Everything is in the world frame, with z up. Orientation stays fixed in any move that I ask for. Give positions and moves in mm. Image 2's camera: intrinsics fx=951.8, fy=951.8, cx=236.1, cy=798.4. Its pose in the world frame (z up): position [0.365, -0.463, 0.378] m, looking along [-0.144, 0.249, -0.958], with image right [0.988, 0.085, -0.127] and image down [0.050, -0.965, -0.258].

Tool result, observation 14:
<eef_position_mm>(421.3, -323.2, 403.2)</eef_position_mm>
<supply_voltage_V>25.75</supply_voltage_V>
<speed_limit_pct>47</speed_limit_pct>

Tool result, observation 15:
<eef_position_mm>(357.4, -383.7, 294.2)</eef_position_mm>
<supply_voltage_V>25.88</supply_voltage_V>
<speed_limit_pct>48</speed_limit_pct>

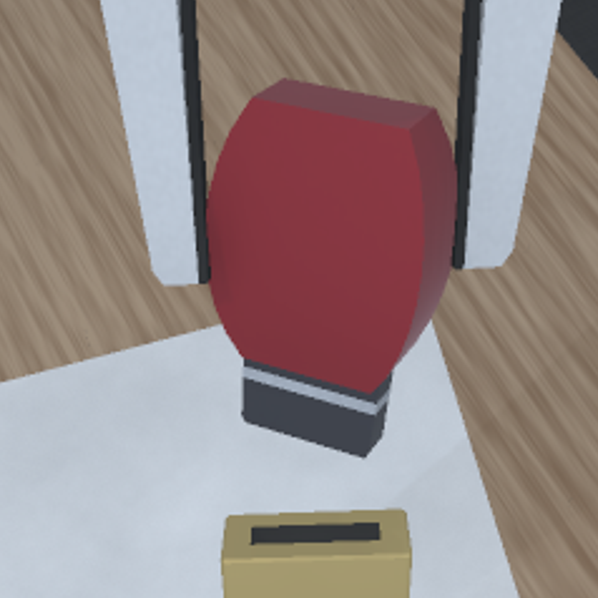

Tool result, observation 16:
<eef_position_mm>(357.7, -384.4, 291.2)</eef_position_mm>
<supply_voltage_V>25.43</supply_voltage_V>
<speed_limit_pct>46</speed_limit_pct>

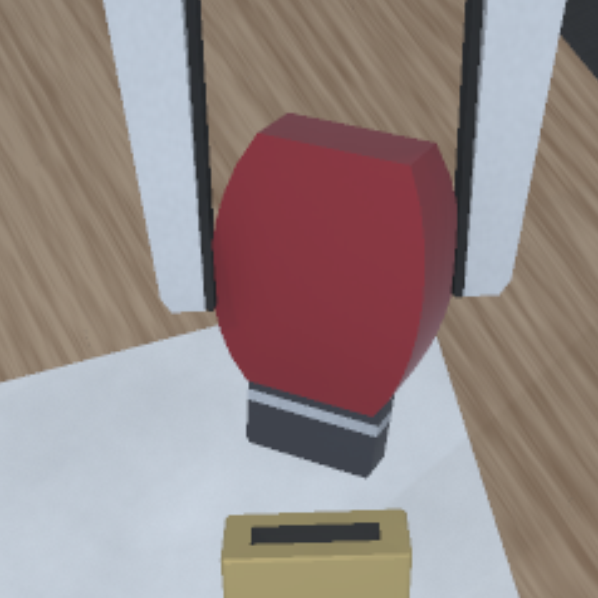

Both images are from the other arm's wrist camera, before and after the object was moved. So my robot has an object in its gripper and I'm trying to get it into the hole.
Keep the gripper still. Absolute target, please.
(357.7, -384.4, 291.2)

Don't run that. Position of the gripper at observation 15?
(357.4, -383.7, 294.2)

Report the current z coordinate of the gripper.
291.2 mm
